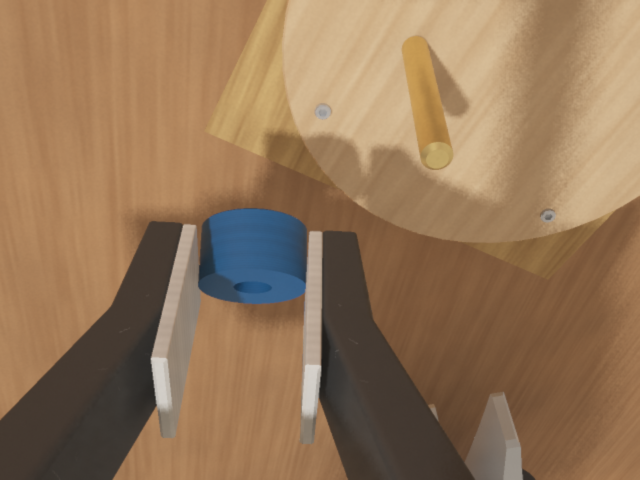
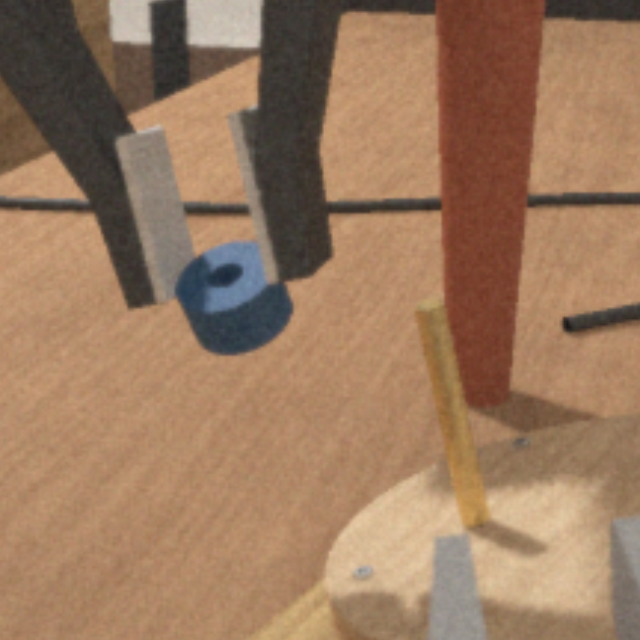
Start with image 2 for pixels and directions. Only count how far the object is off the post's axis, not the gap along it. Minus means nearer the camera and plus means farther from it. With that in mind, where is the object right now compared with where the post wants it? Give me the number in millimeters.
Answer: -4 mm
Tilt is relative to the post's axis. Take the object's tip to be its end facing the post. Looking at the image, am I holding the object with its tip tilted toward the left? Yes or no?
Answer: No
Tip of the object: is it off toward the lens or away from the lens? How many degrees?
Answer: Away from the lens, 28°
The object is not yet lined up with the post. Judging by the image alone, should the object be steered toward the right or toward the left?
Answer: Toward the right
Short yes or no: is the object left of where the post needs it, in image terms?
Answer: Yes
